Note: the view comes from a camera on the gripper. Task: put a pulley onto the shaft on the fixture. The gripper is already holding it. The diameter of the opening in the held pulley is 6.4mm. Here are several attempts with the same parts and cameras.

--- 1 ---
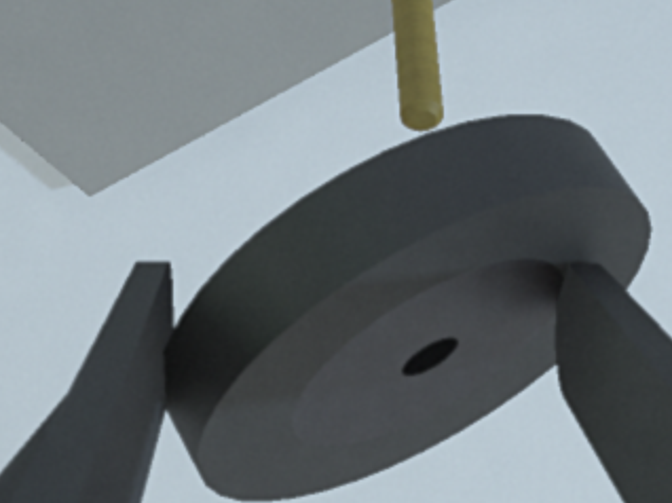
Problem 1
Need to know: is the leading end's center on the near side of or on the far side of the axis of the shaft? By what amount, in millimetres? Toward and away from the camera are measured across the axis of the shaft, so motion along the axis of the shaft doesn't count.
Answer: 0.5 mm to the near side
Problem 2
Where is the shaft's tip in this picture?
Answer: (422, 121)
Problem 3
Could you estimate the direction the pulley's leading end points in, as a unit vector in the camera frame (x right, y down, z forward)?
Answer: [-0.46, -0.78, 0.42]

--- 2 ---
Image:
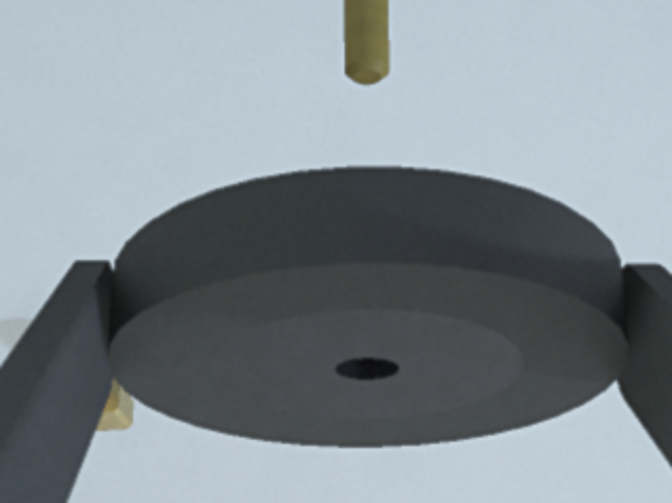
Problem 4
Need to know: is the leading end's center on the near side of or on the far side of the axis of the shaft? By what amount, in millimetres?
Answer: 0.3 mm to the far side
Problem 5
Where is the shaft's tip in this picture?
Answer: (367, 77)
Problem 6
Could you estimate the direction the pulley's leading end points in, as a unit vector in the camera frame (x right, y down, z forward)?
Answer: [0.00, -0.92, 0.40]

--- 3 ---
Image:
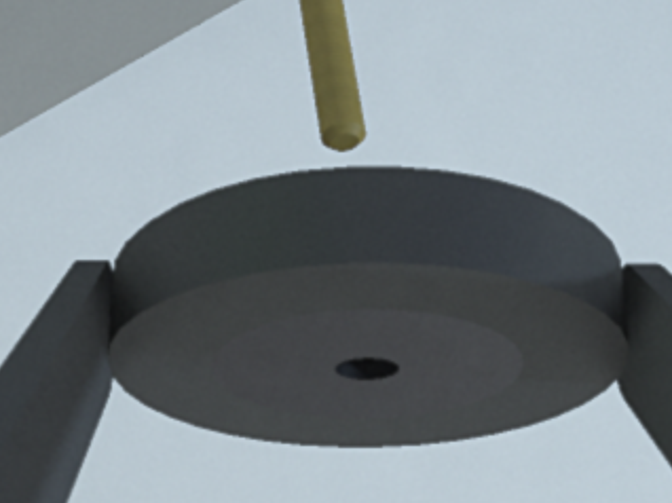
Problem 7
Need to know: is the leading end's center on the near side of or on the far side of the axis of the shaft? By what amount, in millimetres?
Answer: 1.4 mm to the far side
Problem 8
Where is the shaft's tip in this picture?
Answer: (344, 142)
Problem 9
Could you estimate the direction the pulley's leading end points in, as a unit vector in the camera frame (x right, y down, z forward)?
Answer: [0.00, -0.92, 0.40]

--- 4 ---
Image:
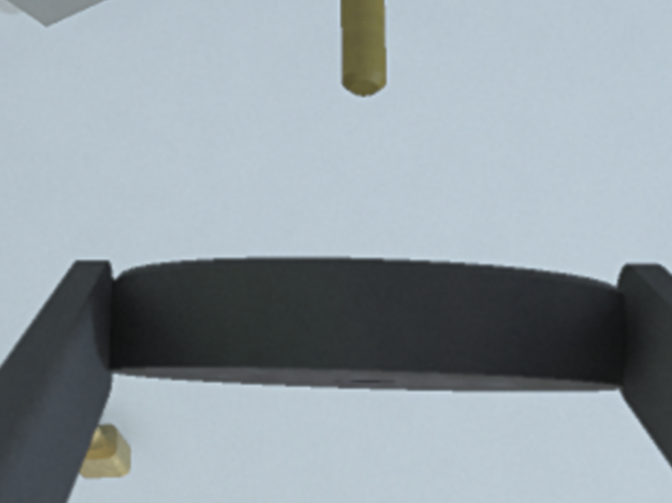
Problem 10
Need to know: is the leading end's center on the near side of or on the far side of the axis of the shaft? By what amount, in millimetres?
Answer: 0.2 mm to the near side
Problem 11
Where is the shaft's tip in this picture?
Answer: (364, 88)
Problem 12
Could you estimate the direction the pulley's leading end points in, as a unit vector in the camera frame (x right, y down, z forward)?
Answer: [0.03, -0.99, 0.10]

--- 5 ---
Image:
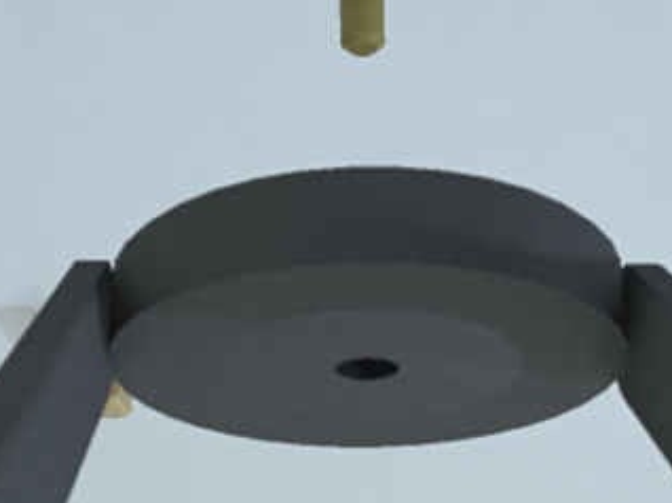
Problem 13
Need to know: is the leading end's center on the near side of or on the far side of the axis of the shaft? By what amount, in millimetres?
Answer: 0.0 mm
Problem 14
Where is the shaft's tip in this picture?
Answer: (362, 49)
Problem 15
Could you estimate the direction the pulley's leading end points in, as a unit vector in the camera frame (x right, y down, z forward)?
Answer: [0.00, -0.92, 0.40]

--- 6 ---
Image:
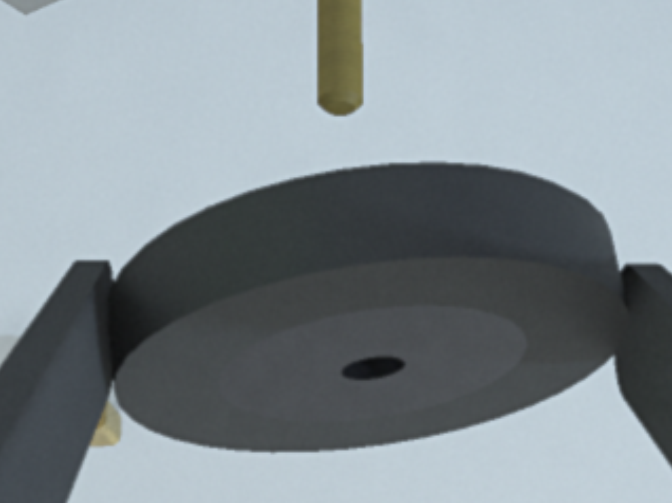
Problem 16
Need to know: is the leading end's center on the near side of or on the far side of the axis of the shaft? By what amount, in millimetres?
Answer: 2.1 mm to the far side
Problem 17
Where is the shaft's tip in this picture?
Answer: (340, 109)
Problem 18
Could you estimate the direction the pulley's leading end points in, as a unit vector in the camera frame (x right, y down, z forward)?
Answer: [-0.13, -0.91, 0.40]

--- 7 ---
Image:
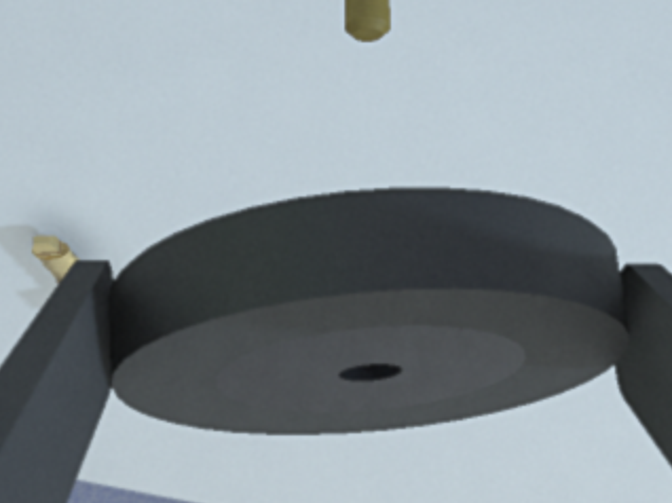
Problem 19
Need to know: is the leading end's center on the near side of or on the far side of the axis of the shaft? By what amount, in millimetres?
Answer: 1.6 mm to the far side
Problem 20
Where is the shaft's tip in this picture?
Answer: (367, 35)
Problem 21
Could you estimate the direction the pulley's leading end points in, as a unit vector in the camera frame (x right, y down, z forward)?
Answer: [-0.08, -0.94, 0.32]

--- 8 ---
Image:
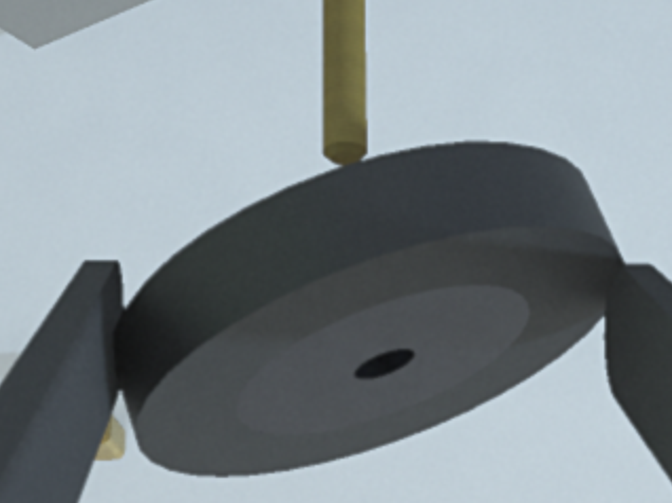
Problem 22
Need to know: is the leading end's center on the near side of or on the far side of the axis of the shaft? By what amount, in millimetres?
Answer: 4.6 mm to the near side
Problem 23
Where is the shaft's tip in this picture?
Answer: (345, 159)
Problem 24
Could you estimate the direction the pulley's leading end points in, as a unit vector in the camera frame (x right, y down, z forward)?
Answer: [-0.32, -0.86, 0.40]
